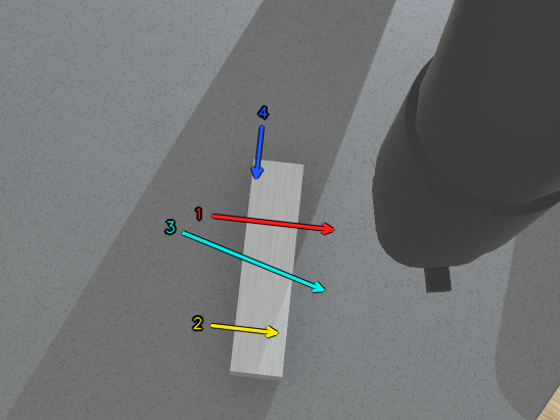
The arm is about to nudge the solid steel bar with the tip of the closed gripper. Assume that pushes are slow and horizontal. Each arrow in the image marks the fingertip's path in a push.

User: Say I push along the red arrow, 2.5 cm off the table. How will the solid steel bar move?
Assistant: It slides, and turns clockwise by about 40° (seen from above).
